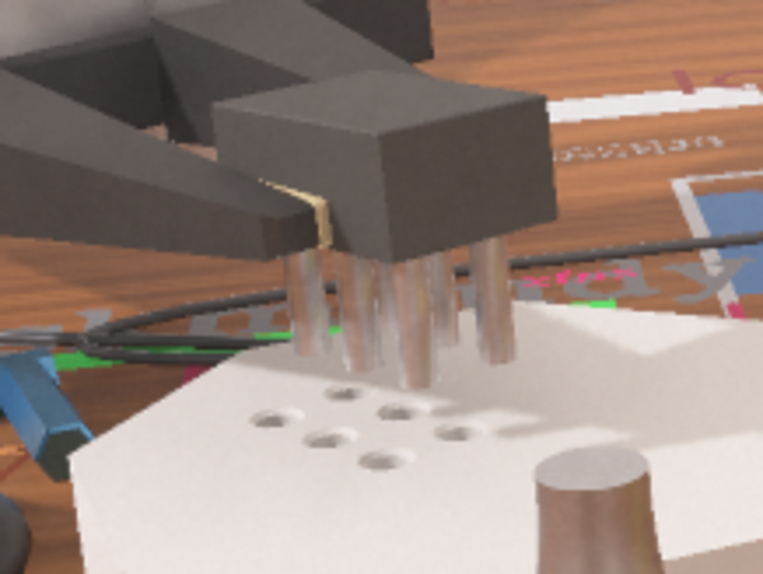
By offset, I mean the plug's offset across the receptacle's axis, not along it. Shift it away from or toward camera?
Away

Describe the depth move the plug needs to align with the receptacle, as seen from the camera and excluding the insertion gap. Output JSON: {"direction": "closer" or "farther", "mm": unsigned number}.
{"direction": "farther", "mm": 8}

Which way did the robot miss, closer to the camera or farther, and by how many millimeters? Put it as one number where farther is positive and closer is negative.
-8 mm

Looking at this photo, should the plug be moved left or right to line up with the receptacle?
It should be moved left.

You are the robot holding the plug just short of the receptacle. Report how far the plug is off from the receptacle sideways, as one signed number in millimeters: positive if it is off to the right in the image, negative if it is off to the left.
+6 mm

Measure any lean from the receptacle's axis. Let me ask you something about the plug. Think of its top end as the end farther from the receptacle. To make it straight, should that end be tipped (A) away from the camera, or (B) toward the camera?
B
